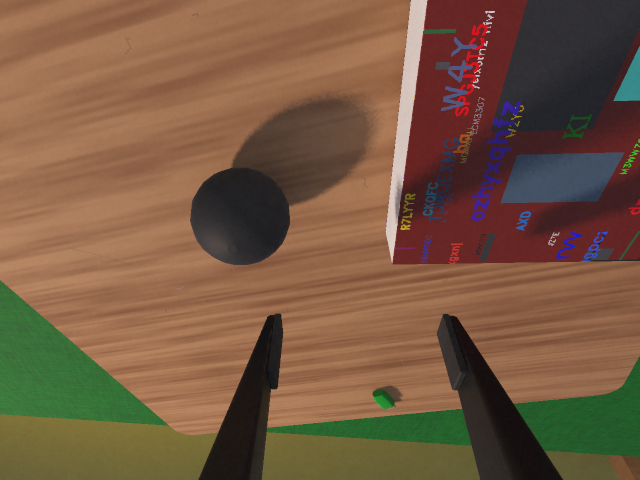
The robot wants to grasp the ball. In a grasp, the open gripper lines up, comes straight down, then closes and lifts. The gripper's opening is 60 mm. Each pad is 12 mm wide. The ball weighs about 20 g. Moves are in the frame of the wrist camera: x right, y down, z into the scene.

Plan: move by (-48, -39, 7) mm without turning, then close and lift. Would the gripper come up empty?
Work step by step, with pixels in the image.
Open fingertips: (165, 222) and (313, 222)
Their height above the table: 24 mm
Way in: clear.
The fingers overlap it by 16 mm from their tips.
Width at the pads: 38 mm
Once gripped, the pads press on it about 10° from head-on.
Weight: about 20 g
Center of mass: (241, 216), 1 mm horizontally from the middle of where it's gripped
The pads can hold that.
Answer: No
